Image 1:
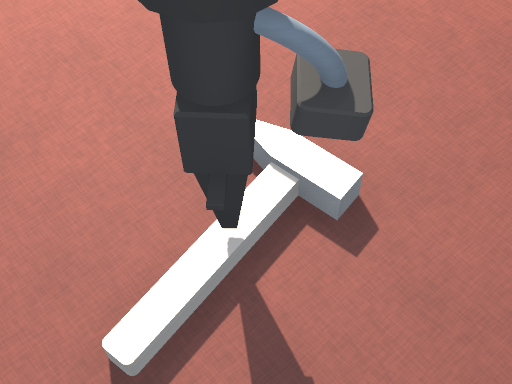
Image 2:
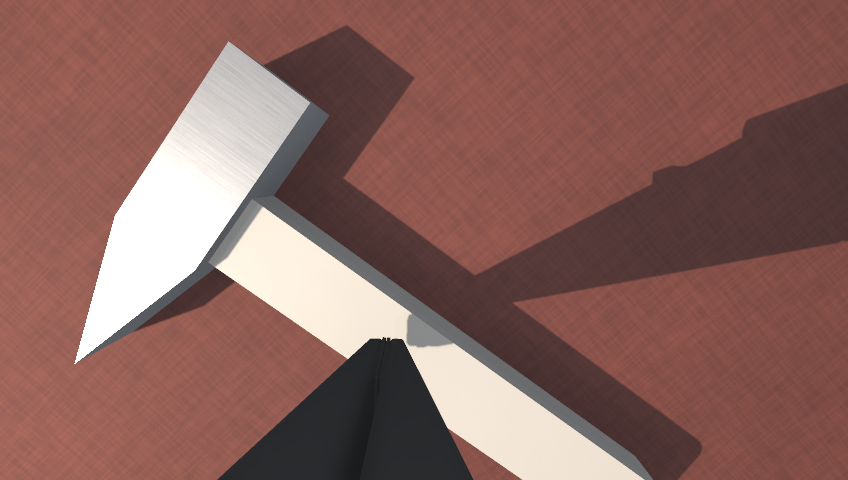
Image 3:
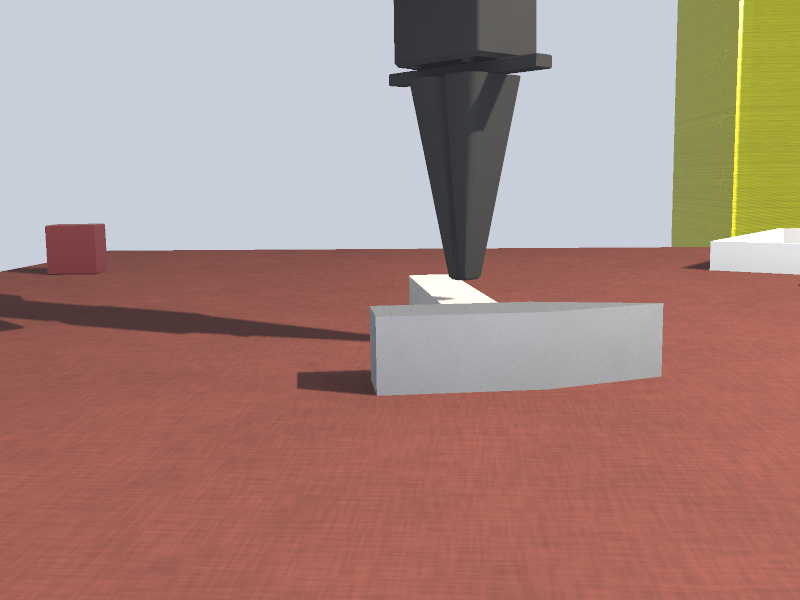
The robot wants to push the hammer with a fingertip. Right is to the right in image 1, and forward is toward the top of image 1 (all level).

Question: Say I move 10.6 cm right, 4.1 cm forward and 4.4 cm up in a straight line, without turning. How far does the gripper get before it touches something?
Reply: All the way
